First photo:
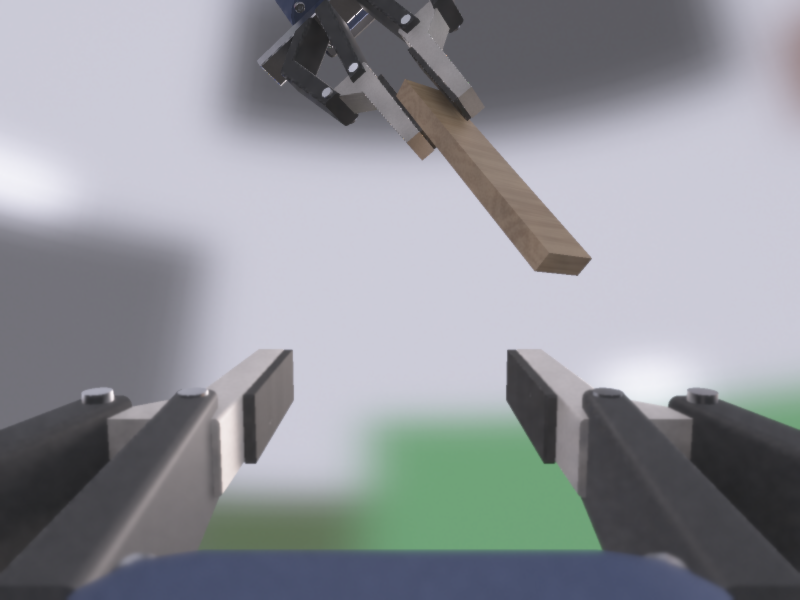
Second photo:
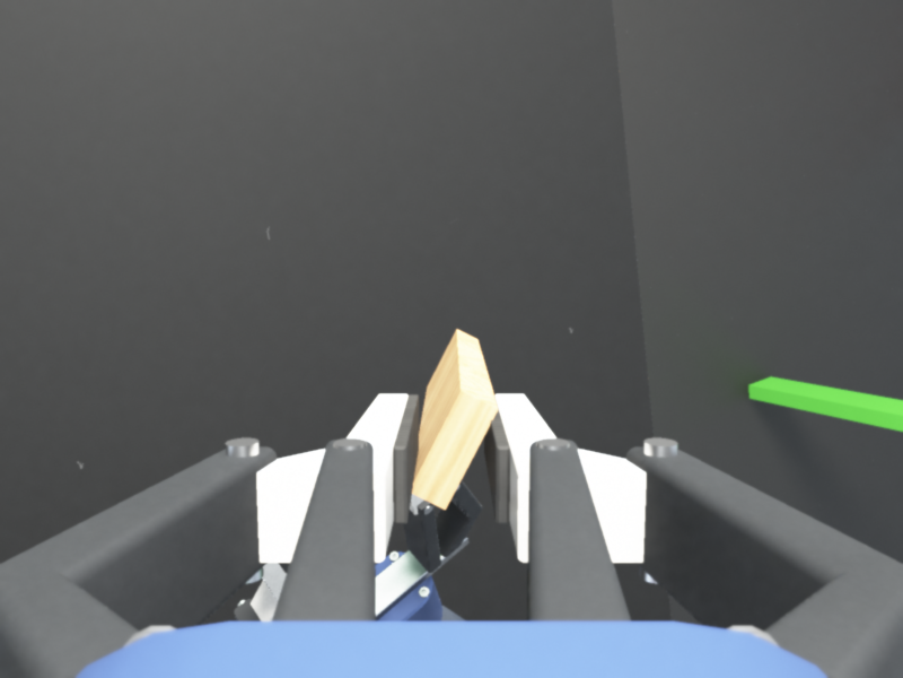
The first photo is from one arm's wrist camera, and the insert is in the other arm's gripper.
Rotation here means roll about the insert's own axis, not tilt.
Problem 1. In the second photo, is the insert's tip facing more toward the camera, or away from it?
Away

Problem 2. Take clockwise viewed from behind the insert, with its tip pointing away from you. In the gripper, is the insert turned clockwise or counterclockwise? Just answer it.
Clockwise
